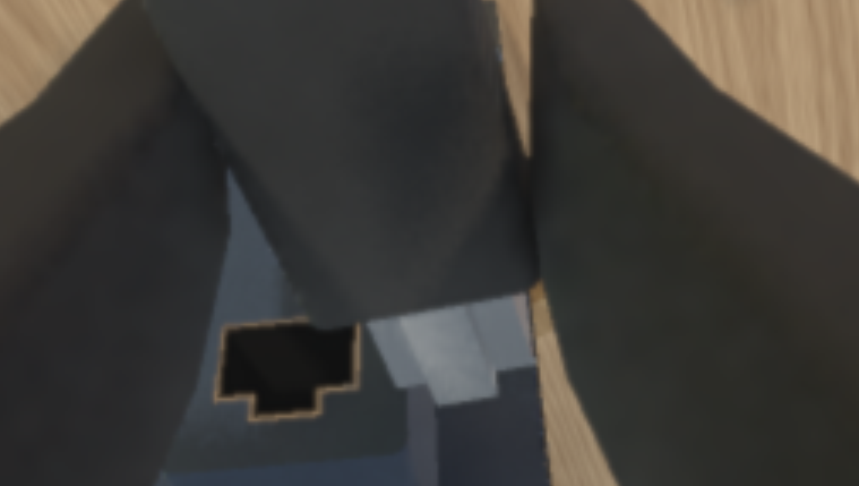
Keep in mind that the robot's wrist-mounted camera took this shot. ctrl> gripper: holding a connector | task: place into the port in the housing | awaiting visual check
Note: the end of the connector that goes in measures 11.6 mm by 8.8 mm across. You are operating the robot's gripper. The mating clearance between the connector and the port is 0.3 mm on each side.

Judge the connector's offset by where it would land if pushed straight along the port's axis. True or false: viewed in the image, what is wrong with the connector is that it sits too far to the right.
True
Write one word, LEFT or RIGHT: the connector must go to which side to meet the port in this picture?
LEFT
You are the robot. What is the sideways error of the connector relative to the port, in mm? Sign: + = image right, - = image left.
+15 mm
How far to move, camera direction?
7 mm away from the camera.
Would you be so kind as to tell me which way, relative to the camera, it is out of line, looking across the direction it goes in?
Toward the camera
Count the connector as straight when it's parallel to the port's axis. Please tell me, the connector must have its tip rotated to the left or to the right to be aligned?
To the left.
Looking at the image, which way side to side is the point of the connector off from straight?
Right
